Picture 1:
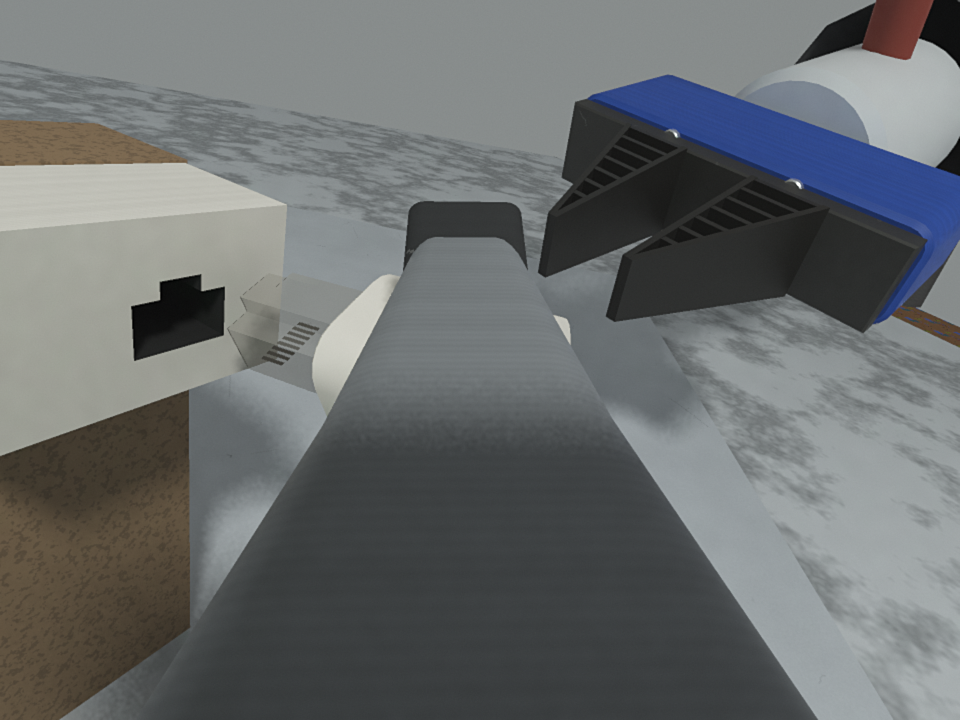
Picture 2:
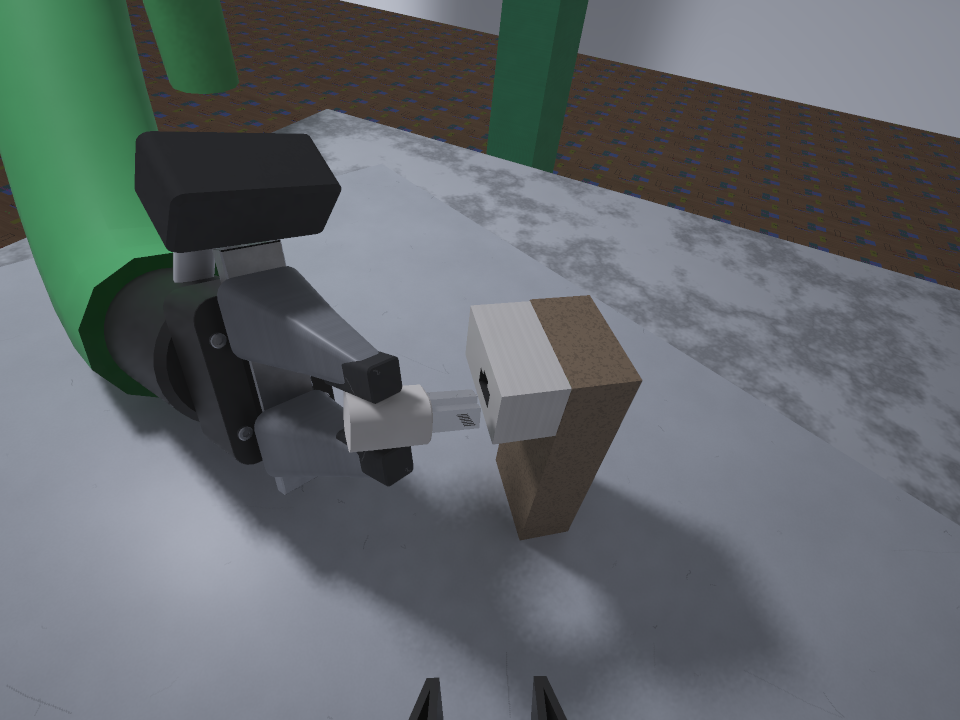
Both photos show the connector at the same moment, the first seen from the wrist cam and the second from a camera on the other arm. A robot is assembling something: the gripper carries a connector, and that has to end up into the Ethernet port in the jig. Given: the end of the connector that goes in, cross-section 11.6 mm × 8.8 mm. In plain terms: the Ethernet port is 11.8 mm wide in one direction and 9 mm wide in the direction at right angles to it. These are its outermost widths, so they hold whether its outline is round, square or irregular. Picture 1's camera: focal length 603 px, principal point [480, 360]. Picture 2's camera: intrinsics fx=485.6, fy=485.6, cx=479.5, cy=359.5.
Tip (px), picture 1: [269, 319]
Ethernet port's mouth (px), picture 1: [181, 322]
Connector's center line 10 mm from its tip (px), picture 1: [330, 338]
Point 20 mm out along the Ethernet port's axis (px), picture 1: [301, 391]
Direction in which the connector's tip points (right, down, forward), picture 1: [-0.88, -0.26, 0.40]
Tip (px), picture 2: [473, 409]
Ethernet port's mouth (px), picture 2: [484, 387]
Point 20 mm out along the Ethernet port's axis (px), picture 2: [420, 394]
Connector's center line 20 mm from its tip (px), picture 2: [407, 415]
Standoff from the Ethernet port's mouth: 5.3 mm
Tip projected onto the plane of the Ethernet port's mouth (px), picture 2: [490, 407]
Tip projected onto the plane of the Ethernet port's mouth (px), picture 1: [240, 304]
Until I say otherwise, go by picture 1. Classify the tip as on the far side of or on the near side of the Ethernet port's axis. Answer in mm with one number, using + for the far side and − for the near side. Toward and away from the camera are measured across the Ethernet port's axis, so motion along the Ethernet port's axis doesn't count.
6.4
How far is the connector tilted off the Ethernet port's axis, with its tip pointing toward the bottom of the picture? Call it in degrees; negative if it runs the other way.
7.9
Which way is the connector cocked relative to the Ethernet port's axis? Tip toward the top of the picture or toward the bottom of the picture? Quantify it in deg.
Down, 7.9°
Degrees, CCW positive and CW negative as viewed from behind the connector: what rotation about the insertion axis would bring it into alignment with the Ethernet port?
-24.2°
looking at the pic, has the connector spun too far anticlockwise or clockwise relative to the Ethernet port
anticlockwise
